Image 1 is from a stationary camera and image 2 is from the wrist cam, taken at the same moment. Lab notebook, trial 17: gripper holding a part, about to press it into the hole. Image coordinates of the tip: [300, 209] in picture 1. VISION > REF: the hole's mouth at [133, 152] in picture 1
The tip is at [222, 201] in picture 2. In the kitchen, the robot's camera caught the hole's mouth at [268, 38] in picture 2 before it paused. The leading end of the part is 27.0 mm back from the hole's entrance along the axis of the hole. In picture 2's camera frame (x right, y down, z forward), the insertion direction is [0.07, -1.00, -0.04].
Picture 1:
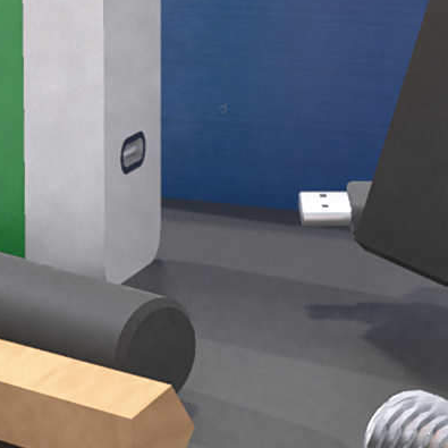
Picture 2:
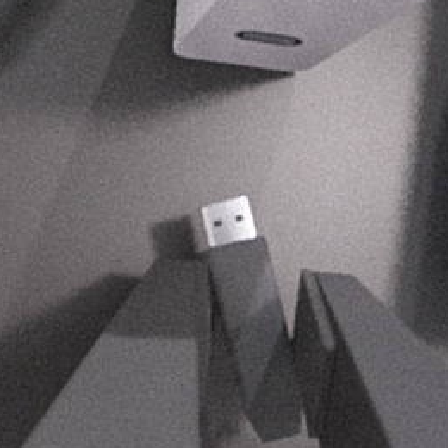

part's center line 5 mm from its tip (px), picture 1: [335, 208]
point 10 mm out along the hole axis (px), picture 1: [196, 156]
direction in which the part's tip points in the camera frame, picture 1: [-0.99, 0.02, 0.15]
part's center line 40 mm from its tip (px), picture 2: [280, 435]
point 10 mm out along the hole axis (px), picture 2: [265, 97]
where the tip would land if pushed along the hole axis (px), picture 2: [233, 43]
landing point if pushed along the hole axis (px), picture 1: [123, 195]
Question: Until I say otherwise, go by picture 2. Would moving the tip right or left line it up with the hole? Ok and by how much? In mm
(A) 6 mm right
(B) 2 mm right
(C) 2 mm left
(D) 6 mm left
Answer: A
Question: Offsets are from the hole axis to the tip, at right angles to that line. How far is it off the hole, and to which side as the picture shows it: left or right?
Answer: 6 mm to the left
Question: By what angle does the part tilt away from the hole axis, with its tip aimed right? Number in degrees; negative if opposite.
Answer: -18
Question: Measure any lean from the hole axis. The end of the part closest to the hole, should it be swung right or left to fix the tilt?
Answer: It should be swung right.
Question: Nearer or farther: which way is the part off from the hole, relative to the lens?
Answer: Farther
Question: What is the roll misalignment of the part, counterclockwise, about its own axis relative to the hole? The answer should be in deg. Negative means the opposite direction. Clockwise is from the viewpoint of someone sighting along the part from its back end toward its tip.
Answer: 11
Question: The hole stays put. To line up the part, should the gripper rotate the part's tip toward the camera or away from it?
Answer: Rotate the tip 4° away from the camera.
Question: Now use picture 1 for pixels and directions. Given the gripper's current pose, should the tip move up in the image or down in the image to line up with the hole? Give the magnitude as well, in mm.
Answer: up, 7 mm
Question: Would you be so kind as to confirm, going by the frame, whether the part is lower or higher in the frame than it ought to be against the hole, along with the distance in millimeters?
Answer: Lower, 7 mm
